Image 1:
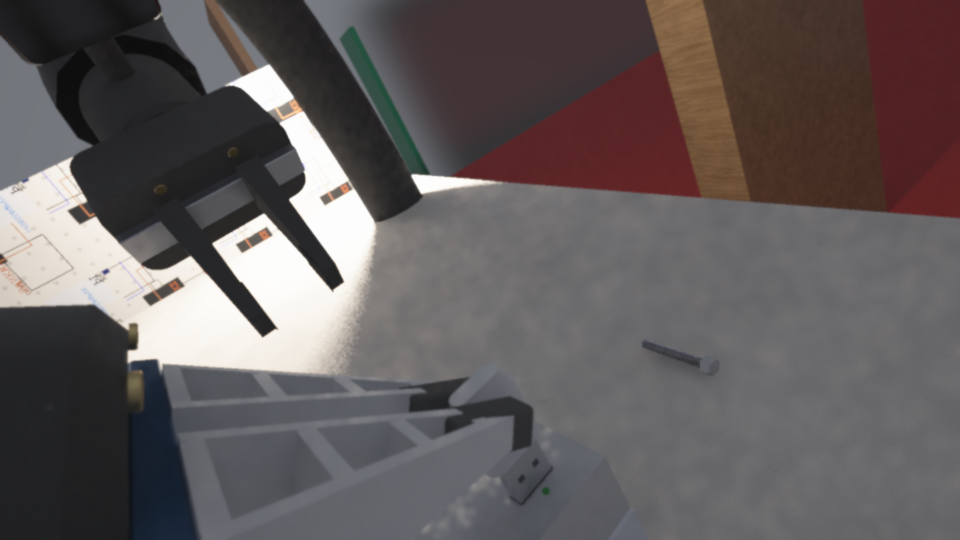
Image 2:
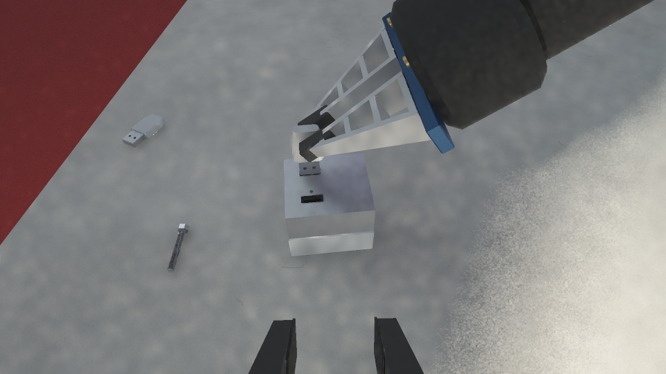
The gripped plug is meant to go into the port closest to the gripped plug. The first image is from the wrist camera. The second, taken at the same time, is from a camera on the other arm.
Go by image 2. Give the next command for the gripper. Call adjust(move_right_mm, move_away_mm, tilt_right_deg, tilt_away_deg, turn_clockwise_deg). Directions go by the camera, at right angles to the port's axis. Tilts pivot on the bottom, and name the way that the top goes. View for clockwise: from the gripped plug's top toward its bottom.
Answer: adjust(-0.1, 0.0, 0, 0, 0)
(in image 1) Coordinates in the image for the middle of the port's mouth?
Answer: x=531, y=482
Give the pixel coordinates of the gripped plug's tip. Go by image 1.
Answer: x=531, y=481
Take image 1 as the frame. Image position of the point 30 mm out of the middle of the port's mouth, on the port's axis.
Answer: x=482, y=397
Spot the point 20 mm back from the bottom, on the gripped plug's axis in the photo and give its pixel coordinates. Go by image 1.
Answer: x=499, y=427
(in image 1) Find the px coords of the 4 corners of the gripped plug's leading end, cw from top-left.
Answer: x=540, y=460, x=552, y=467, x=521, y=504, x=509, y=496
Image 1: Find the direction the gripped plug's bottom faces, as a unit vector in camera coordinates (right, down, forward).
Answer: [0.42, 0.82, 0.39]
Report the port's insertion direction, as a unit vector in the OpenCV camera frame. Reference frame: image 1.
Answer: [0.42, 0.82, 0.39]
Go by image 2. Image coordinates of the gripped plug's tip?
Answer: x=309, y=171
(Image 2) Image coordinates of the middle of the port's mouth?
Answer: x=309, y=172
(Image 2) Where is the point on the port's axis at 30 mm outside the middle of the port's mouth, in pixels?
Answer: x=306, y=134
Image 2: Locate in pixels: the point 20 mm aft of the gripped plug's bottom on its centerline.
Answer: x=307, y=147
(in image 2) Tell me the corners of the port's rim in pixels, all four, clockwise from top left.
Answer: x=299, y=169, x=319, y=168, x=320, y=174, x=299, y=176
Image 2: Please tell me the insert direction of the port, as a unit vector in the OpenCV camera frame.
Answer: [0.02, 0.65, 0.76]
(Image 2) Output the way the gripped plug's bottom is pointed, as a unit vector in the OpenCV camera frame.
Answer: [0.02, 0.65, 0.76]
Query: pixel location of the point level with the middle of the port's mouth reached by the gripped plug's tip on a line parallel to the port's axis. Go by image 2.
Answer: x=309, y=172
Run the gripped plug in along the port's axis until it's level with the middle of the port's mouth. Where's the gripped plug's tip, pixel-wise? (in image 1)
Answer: x=531, y=482
